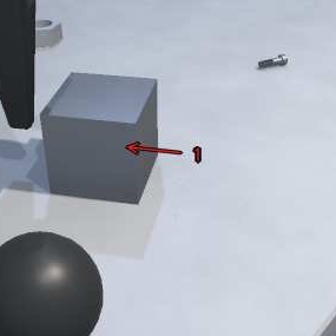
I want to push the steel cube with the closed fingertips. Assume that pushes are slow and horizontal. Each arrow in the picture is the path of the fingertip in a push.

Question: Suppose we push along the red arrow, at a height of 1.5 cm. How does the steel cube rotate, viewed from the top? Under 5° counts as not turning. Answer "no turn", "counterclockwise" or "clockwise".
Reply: counterclockwise
